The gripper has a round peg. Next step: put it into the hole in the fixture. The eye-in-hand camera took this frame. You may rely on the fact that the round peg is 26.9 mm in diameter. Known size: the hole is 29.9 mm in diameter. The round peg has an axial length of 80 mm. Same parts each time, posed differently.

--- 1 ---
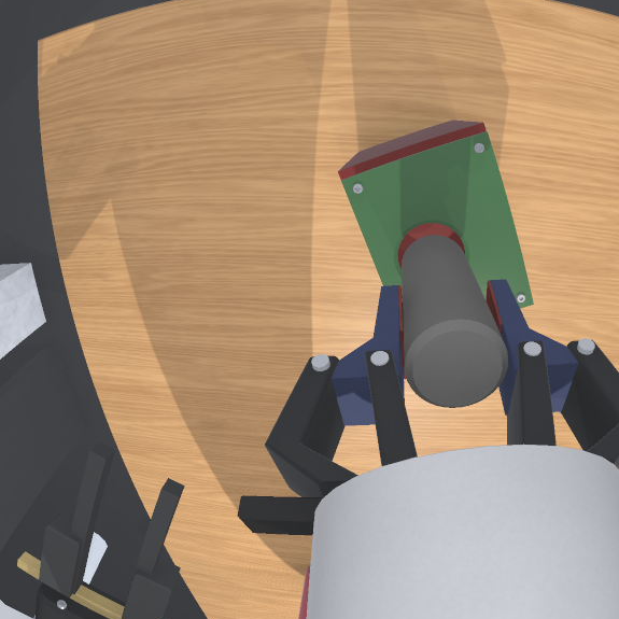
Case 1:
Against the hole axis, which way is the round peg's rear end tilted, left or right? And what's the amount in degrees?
Right, 0.1 deg

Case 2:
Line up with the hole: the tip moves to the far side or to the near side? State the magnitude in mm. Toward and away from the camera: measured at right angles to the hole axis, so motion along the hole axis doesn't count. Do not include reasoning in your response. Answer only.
Far side, 0.1 mm
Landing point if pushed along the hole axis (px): (431,256)
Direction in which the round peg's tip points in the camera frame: [0.02, -0.47, 0.88]

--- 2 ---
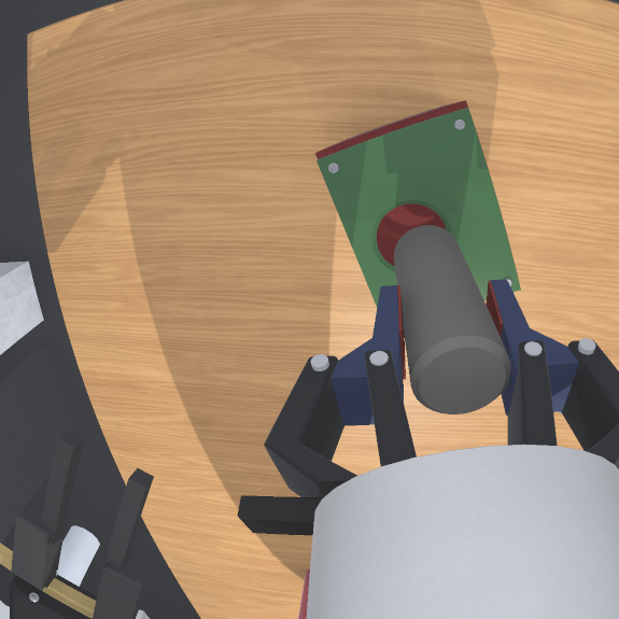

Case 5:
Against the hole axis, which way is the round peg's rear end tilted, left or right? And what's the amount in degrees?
Right, 2.7 deg

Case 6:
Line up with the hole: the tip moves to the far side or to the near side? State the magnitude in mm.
Near side, 5.6 mm
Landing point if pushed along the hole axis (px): (425,249)
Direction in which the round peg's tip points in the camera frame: [-0.05, -0.57, 0.82]

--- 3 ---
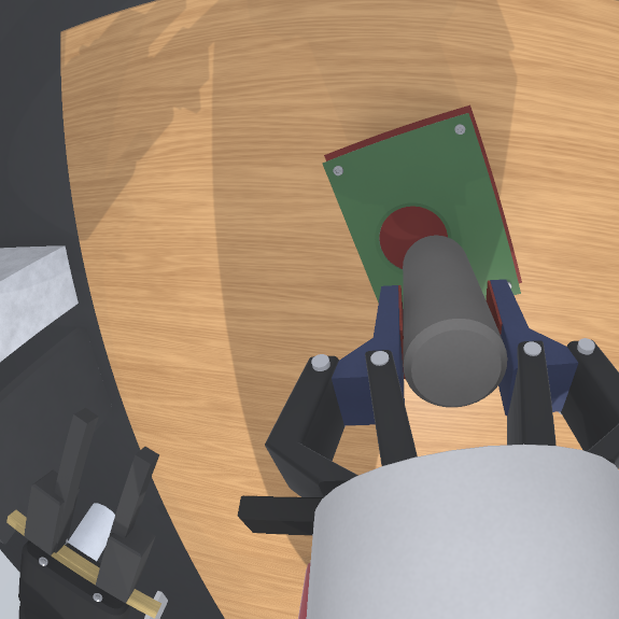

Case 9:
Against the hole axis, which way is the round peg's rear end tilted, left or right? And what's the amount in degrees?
Right, 4.7 deg

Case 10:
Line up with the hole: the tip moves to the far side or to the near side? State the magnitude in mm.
Near side, 6.6 mm
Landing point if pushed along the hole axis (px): (435,257)
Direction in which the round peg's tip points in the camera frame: [0.03, -0.47, 0.88]

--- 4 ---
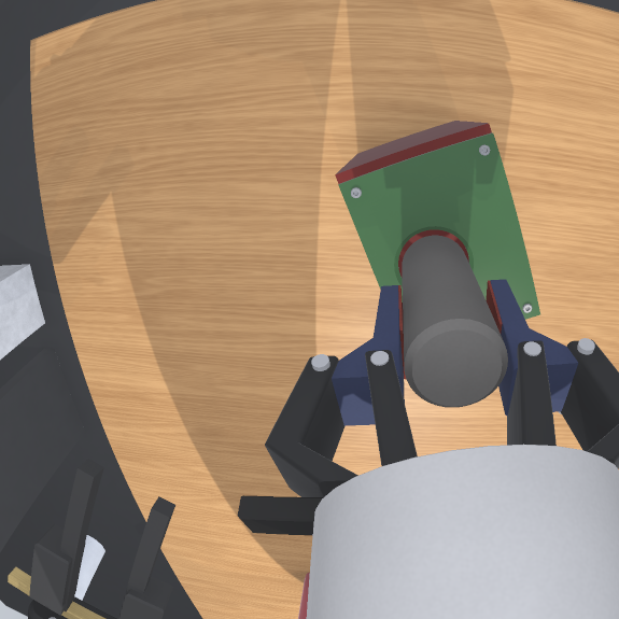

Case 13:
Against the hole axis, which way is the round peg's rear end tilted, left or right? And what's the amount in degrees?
0.0 deg

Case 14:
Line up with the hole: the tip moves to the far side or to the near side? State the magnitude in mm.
0.0 mm
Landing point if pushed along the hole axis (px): (434,265)
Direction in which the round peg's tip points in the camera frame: [0.02, -0.47, 0.88]
